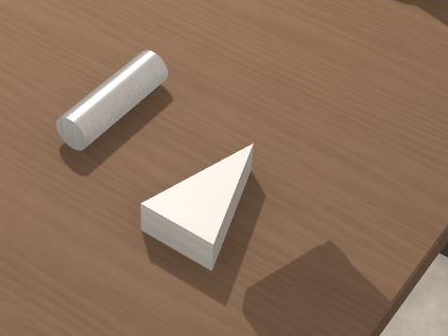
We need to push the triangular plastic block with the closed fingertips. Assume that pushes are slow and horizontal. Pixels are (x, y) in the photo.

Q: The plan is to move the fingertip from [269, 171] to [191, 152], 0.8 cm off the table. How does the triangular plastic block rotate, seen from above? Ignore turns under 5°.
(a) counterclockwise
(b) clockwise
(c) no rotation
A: a
